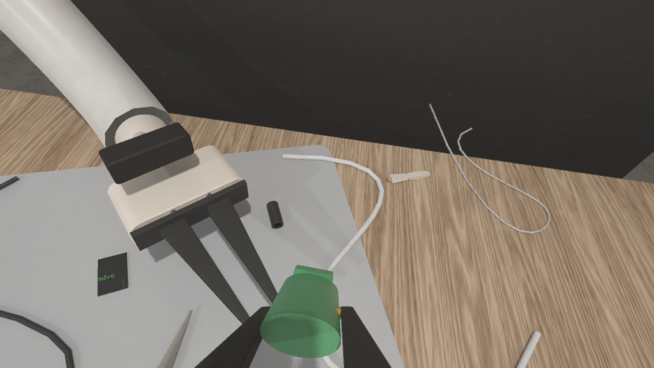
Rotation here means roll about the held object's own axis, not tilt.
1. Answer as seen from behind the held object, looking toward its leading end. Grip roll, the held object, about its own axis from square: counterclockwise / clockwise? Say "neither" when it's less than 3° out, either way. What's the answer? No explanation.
Clockwise

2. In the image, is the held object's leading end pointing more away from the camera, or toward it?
Away
